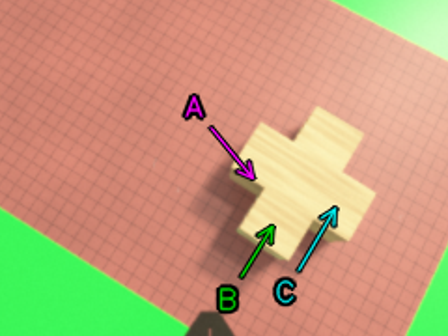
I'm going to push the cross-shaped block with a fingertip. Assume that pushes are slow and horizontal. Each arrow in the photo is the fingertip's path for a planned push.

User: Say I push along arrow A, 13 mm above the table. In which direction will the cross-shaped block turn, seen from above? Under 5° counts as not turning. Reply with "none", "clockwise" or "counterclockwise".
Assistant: counterclockwise
